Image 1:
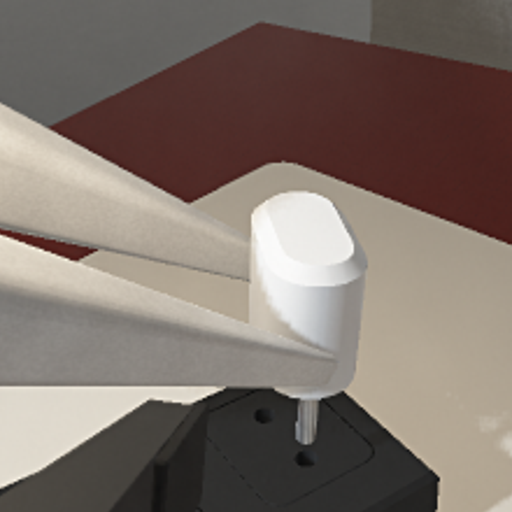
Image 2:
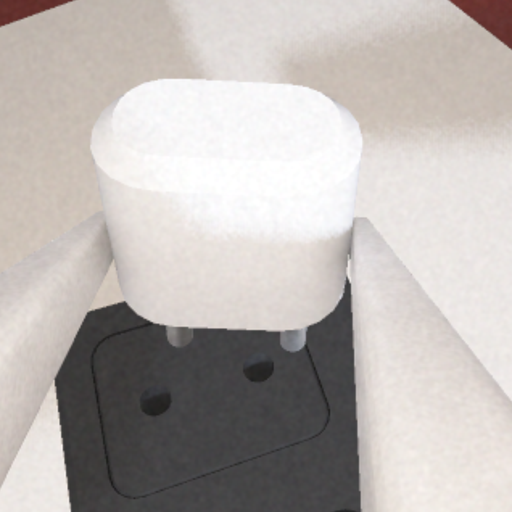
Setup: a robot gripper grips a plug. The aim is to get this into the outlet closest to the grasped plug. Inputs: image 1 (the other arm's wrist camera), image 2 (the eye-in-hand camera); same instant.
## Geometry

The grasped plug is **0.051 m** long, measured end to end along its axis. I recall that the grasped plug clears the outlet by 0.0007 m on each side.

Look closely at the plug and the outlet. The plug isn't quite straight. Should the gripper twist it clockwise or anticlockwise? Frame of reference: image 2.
anticlockwise

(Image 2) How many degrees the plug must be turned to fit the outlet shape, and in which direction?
20° counterclockwise

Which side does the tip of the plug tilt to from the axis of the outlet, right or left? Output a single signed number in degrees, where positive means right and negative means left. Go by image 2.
-3

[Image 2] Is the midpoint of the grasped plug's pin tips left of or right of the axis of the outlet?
right

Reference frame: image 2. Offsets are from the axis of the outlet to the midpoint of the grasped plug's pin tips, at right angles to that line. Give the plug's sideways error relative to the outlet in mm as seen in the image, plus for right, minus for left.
+6 mm

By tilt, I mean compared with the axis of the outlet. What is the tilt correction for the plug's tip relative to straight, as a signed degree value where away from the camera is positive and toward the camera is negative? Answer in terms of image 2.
+4°

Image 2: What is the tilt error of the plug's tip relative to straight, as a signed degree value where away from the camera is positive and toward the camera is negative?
-4°
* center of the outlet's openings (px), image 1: (284, 436)
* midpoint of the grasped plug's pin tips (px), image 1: (296, 410)
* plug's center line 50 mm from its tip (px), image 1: (308, 229)
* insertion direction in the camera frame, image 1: [-0.02, 0.83, 0.56]
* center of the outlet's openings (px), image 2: (207, 383)
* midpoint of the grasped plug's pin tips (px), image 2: (236, 339)
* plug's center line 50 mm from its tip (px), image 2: (228, 122)
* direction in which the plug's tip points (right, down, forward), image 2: [-0.06, 0.73, 0.68]
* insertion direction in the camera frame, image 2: [-0.02, 0.68, 0.74]
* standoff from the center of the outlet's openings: 13 mm
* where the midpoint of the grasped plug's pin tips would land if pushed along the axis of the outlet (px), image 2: (241, 374)
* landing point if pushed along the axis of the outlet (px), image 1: (297, 451)

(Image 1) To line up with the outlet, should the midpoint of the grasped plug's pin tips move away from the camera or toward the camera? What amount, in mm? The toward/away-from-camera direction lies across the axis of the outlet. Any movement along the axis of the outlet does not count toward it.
away, 5 mm
